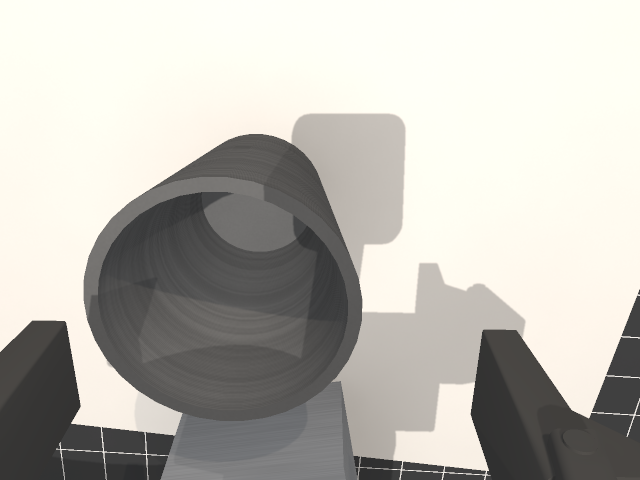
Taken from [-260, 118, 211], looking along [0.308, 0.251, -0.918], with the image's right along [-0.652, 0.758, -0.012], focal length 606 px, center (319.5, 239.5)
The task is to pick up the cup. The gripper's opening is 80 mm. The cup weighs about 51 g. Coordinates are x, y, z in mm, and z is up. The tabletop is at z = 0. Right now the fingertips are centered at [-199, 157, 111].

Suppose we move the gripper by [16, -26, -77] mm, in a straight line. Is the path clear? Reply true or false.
false

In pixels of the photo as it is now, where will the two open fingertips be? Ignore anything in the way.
[70, 207] and [325, 212]

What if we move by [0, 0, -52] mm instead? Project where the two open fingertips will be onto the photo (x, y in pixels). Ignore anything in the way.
[145, 256] and [434, 262]

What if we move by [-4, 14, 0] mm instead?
[144, 392] and [538, 400]

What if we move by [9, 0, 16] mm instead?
[9, 452] and [457, 461]

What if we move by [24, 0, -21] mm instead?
[56, 375] and [385, 381]

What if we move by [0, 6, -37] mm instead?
[149, 293] and [459, 299]

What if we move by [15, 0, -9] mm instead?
[53, 384] and [415, 392]
